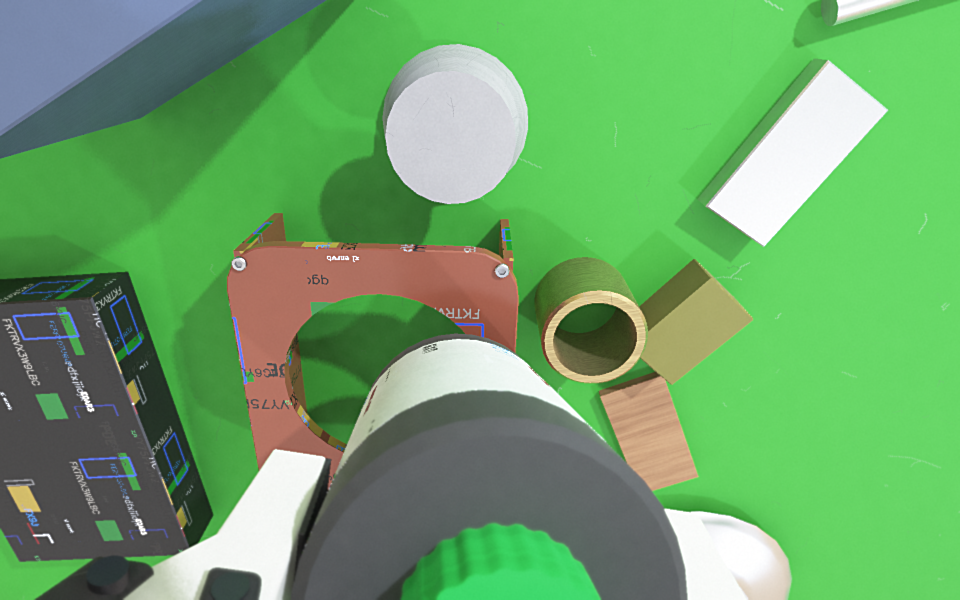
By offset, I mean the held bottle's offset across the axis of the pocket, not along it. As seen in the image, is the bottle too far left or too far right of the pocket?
Too far right

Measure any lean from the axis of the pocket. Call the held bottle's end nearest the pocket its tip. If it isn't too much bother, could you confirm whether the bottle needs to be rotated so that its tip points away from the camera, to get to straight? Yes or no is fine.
No

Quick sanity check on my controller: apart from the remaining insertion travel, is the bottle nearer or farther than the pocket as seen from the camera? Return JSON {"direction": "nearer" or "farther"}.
{"direction": "farther"}

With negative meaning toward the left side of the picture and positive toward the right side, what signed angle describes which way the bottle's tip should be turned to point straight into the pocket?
+2°
